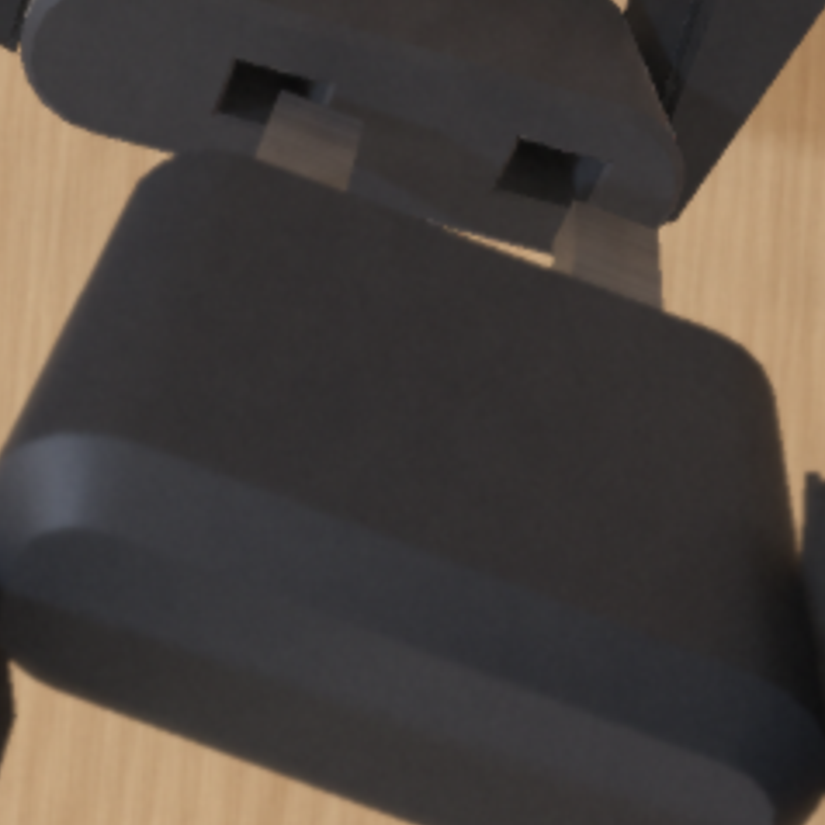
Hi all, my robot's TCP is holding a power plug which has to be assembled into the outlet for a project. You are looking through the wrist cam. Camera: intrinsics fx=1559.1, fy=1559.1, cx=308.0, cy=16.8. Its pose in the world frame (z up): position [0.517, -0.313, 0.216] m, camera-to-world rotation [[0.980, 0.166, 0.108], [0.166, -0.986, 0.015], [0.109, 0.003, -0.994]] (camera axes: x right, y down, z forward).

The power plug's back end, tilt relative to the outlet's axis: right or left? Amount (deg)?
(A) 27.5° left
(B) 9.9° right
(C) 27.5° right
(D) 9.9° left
D
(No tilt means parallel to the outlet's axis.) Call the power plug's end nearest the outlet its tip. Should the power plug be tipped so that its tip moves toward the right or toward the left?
Its tip should move toward the left.
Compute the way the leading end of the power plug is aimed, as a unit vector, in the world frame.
[0.19, 0.46, -0.87]
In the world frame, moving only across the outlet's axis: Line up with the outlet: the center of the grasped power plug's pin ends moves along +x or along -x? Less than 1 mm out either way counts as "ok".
-x
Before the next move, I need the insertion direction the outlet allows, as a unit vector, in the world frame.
[0.00, 0.48, -0.88]
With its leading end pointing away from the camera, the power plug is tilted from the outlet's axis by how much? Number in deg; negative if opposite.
4.5
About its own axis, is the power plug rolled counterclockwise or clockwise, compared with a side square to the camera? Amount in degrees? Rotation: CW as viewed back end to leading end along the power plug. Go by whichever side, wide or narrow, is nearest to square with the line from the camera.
clockwise, 13.3°
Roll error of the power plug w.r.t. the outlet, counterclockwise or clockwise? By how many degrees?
counterclockwise, 0.5°
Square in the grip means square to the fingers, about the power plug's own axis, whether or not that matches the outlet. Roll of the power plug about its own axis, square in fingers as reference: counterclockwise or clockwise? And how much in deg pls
clockwise, 21.0°
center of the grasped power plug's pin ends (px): (460, 179)
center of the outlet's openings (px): (414, 140)
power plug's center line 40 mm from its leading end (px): (394, 609)
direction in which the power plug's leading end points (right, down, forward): [0.17, -0.43, 0.89]
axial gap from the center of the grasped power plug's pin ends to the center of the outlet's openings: 0.005 m
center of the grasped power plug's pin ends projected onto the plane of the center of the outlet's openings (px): (453, 140)
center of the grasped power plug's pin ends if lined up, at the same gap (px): (420, 179)
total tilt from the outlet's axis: 10.8°
